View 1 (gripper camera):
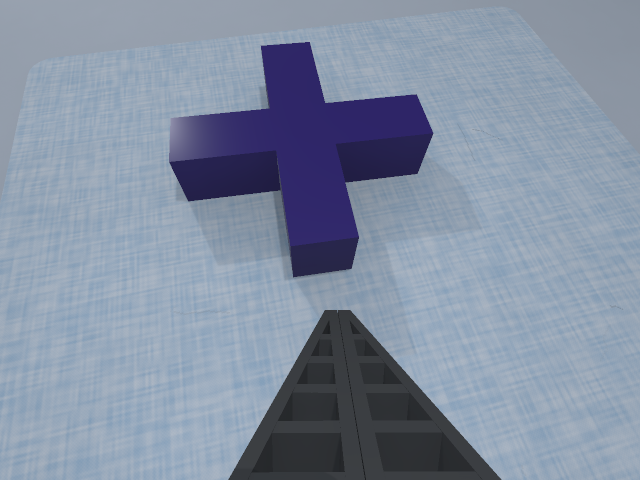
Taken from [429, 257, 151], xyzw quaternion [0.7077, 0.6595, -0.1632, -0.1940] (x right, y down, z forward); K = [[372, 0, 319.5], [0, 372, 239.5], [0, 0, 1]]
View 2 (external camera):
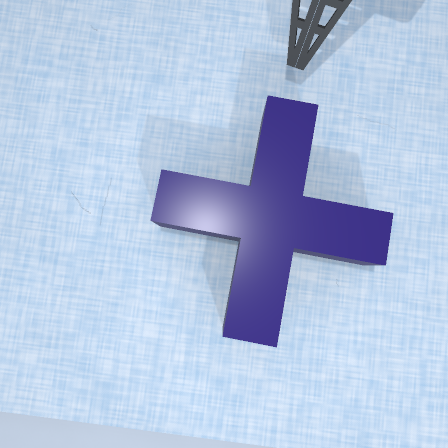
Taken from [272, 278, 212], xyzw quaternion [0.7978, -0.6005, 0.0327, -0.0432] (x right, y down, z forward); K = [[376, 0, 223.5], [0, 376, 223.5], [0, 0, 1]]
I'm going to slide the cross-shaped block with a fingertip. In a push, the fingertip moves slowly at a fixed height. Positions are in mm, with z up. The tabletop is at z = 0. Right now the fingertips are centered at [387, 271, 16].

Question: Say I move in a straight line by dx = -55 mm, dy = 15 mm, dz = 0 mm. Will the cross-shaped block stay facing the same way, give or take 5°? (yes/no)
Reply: no

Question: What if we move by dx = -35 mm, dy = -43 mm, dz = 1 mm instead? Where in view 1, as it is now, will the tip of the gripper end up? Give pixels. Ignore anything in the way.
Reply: [224, 239]

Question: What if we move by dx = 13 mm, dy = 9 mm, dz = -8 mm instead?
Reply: [362, 354]

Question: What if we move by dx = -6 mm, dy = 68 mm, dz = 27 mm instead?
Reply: [547, 258]

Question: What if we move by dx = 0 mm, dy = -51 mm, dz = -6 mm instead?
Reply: [201, 330]
